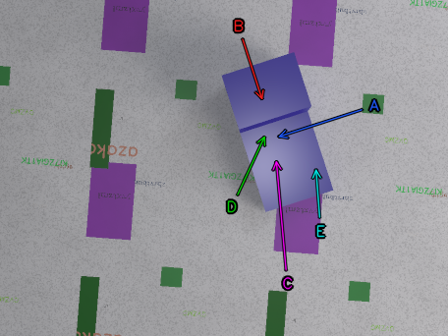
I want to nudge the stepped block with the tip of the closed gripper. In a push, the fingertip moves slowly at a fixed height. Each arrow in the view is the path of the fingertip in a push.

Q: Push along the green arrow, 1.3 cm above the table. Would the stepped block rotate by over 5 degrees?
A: Yes.
